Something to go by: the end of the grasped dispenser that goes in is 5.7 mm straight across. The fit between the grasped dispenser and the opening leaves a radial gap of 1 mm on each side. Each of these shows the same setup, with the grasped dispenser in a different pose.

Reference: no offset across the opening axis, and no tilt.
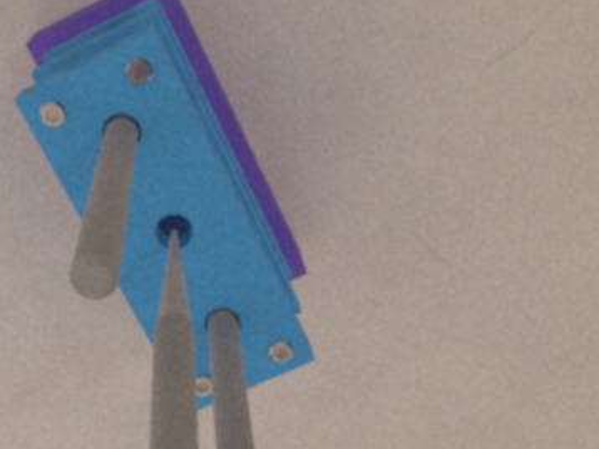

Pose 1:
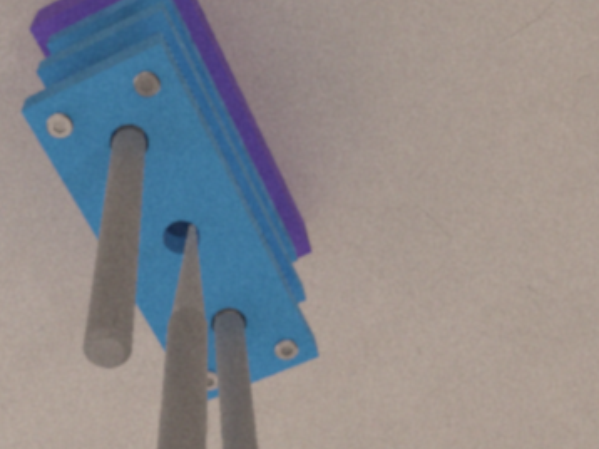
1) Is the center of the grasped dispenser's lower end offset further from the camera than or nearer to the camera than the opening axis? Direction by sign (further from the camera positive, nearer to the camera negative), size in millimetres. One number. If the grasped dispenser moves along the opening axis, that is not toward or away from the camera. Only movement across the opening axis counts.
-2.5
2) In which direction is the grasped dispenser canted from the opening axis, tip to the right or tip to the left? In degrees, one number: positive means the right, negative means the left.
+2
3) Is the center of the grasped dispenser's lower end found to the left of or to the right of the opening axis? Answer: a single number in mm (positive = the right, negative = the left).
+2.2
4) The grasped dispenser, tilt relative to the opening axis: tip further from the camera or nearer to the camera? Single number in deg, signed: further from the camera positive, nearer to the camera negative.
+6
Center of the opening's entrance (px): (181, 237)
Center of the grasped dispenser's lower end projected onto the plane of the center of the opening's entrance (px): (192, 226)

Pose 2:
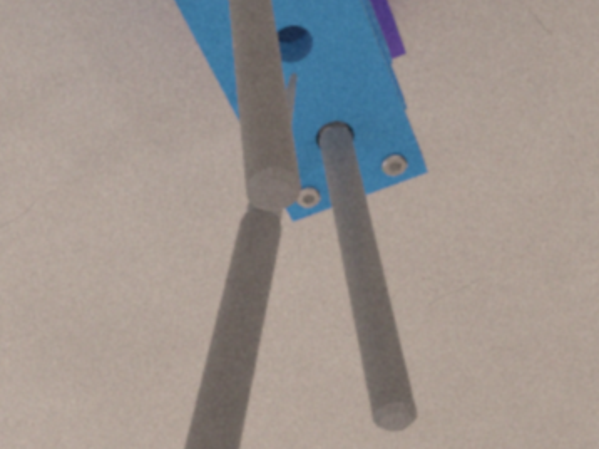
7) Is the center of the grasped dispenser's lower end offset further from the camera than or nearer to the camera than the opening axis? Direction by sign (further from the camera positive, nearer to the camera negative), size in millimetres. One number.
+3.3
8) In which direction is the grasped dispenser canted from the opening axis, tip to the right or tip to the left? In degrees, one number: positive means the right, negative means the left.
+11
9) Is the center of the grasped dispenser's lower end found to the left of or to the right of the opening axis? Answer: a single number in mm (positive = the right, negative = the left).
-0.6
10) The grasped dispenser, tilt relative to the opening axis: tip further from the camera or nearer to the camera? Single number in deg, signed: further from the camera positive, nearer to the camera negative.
+3
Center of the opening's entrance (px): (292, 44)
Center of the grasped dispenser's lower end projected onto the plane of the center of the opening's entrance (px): (291, 60)

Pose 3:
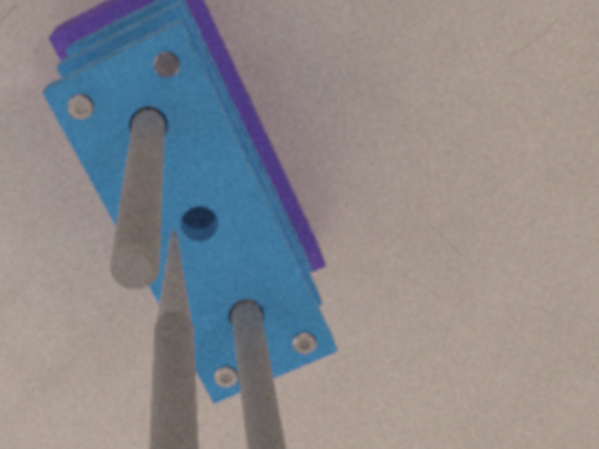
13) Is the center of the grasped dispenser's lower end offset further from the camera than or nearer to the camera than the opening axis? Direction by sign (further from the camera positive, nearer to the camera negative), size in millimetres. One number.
+0.8
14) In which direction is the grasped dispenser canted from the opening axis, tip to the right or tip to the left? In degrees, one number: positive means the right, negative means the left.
0
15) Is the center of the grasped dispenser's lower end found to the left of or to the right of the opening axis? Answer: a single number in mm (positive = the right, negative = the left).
-5.1
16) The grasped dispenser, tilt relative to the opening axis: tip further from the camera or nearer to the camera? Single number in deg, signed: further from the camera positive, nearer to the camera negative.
0
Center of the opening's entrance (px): (199, 224)
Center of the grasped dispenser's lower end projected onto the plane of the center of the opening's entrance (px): (174, 228)

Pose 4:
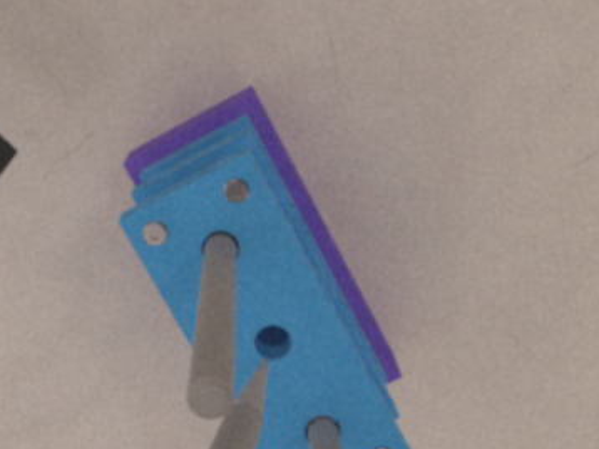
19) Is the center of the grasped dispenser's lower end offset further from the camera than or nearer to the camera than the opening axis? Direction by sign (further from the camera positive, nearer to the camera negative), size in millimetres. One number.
+2.9
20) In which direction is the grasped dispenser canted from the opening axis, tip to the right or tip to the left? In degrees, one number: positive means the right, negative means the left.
+6
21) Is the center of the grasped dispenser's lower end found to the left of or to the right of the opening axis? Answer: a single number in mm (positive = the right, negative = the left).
-1.5
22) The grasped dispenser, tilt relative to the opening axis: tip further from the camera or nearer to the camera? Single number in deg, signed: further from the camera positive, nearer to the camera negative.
+10
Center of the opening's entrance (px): (272, 342)
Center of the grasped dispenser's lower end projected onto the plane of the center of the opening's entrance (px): (266, 356)

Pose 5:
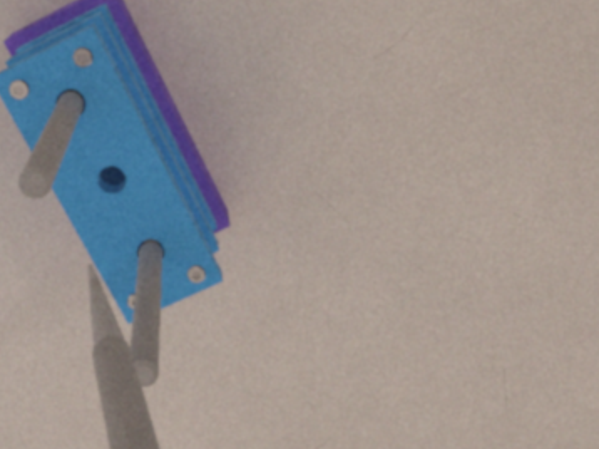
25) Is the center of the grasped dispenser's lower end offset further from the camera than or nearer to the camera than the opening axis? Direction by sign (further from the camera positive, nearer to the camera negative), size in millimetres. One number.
-1.5
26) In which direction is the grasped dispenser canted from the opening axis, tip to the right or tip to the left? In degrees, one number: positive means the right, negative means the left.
-8
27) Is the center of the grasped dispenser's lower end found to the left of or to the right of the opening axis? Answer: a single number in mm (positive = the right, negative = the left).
-0.8
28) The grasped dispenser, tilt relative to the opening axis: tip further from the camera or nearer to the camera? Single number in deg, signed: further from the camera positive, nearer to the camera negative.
+5
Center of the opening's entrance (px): (112, 180)
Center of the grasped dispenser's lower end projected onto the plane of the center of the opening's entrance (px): (110, 174)

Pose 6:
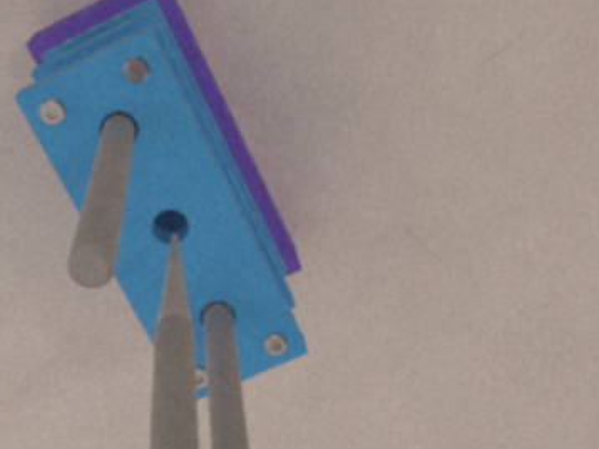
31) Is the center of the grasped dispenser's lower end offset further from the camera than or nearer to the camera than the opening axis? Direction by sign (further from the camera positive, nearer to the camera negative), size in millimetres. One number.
+0.1
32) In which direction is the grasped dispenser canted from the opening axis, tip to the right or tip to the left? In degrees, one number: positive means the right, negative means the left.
0
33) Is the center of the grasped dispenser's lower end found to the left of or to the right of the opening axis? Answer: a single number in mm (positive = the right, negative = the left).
+0.9
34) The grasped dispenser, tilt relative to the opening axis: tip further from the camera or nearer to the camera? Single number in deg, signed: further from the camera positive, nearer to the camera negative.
0
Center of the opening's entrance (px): (170, 227)
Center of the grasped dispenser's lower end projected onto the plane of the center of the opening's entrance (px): (174, 227)

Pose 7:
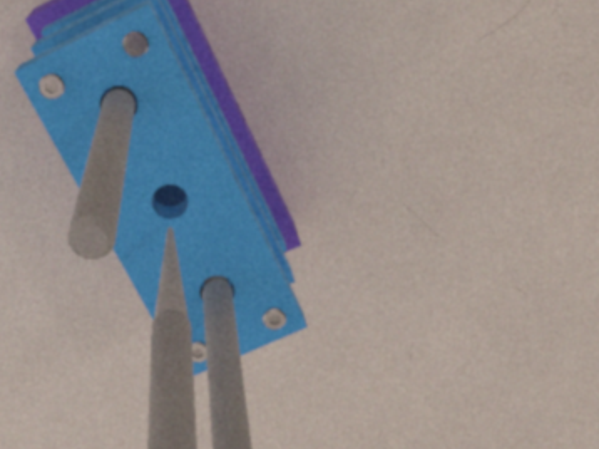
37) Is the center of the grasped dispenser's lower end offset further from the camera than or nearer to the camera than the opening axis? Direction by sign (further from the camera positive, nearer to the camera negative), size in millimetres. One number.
+3.2
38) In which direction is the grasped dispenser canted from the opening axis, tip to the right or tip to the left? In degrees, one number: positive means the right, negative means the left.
0
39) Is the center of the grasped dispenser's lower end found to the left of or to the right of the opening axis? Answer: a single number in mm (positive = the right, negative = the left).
+0.1
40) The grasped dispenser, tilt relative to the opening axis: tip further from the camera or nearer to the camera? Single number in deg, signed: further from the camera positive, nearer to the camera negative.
+1
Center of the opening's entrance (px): (170, 201)
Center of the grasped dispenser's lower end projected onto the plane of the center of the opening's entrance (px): (170, 216)
